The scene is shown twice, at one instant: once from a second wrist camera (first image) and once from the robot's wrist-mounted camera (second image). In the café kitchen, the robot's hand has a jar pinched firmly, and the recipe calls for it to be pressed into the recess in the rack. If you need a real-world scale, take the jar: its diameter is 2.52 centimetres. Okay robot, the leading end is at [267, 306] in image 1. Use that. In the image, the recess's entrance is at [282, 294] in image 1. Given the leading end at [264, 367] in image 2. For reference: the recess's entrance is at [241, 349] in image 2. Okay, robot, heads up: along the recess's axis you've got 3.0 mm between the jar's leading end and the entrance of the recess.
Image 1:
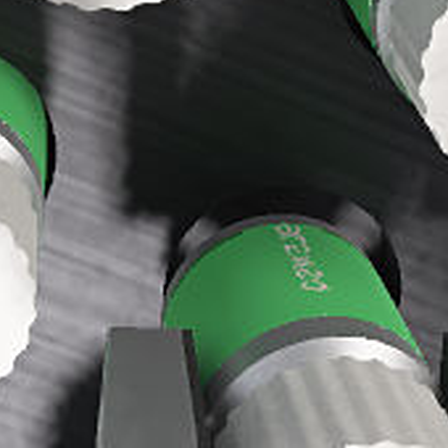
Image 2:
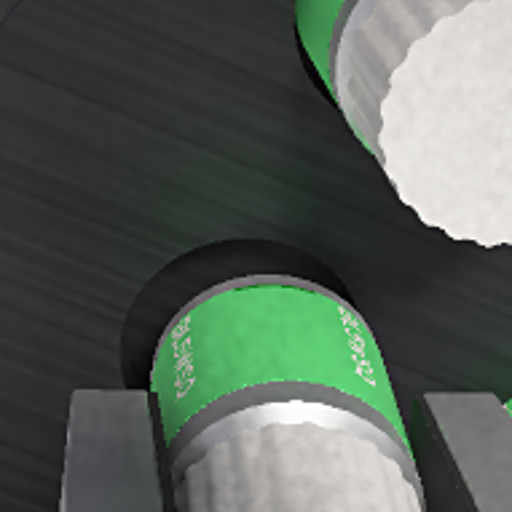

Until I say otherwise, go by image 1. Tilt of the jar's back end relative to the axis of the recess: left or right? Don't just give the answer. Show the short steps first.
Leading end at [267, 306]
20 mm back along its center line: [313, 421]
If it were straight, that would be at [298, 423]
The difference has a component of 14.6 px right
At about 10.11 px/mm, that's 14.6 / 10.11 = 1.4 mm
Its back end leans asin(1.4 / 20) = 4° that way, so its leading end points left
=> right
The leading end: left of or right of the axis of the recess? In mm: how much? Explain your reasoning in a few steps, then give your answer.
Leading end at [267, 306], recess at [282, 294]
Gap along the axis ≈ 3.0 mm
Pushed straight in, it lands at [263, 291]
Its miss has a component of 17.2 px left
Scale that way ≈ 8.67 px/mm
Offset = 17.2 / 8.67 = 2.0 mm
=> left, 2.0 mm
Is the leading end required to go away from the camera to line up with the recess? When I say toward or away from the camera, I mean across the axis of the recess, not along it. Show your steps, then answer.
Image 1: leading end at [267, 306], recess at [282, 294]
Image 2: leading end at [264, 367], recess at [241, 349]
Let g be the gap along the axis, d the offset away from image 1's camera, and s the offset to the right in image 1
s ≈ -2.0 mm
In image 1 it looks 0.8 mm out along the axis: 0.55 g + 0.83 d + 0.01 s = 0.8
In image 2 it looks 2.5 mm out along the axis: 0.55 g - 0.84 d = 2.5
Solving: g = 3.0 mm, d = -1.0 mm
=> yes
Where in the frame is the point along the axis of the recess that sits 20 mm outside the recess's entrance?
[314, 407]
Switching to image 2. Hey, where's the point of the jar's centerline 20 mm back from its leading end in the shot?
[285, 486]
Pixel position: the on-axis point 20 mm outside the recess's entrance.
[272, 462]
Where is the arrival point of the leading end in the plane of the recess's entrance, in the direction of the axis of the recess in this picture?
[260, 352]
